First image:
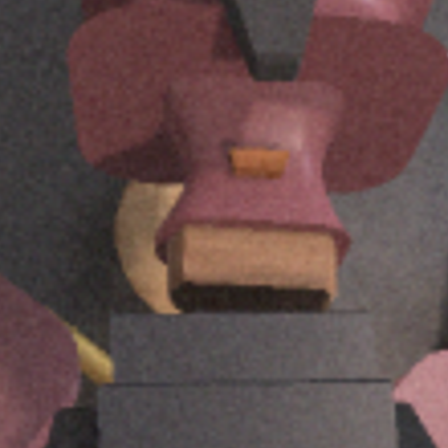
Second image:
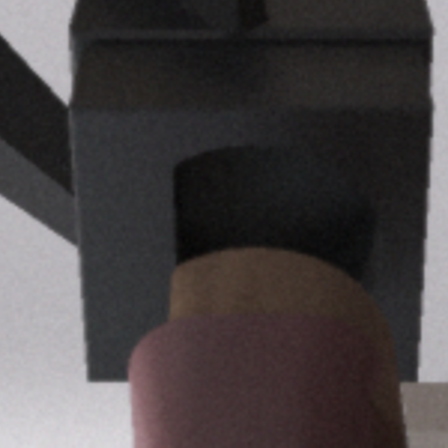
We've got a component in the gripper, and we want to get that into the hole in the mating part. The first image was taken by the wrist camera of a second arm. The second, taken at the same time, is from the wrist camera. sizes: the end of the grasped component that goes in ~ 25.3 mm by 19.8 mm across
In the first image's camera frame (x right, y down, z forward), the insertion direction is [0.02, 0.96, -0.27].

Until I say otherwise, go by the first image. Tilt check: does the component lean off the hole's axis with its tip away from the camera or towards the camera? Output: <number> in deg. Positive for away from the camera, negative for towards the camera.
-1
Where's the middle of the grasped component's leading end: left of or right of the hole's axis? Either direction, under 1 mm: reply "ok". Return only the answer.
right
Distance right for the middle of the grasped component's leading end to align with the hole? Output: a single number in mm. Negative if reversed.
-3.1
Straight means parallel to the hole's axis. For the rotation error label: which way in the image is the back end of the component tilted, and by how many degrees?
Right, 4°
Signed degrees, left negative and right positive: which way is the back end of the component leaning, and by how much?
+4°
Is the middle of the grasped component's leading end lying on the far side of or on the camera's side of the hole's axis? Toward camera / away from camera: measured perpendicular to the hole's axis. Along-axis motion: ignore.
far side
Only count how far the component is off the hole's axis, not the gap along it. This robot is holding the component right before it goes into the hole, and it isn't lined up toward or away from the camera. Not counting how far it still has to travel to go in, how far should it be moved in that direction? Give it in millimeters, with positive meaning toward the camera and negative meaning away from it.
+0.7 mm
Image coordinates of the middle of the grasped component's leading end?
[251, 301]
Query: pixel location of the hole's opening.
[232, 349]
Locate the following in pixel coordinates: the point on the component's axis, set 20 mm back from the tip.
[252, 181]
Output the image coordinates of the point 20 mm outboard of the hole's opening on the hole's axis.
[226, 223]
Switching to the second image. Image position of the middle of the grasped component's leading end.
[255, 344]
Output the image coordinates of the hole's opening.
[251, 253]
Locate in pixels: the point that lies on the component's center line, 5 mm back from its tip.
[255, 397]
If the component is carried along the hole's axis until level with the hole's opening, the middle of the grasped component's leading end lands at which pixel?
[254, 279]
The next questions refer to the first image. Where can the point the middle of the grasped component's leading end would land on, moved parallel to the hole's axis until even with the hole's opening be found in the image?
[253, 349]
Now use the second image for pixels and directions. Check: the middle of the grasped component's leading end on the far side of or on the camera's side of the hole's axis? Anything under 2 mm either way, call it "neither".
far side
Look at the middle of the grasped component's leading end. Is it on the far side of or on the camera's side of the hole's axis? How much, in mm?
3.1 mm to the far side
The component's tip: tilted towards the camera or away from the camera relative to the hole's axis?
towards
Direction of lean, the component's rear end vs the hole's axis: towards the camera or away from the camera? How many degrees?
4° away
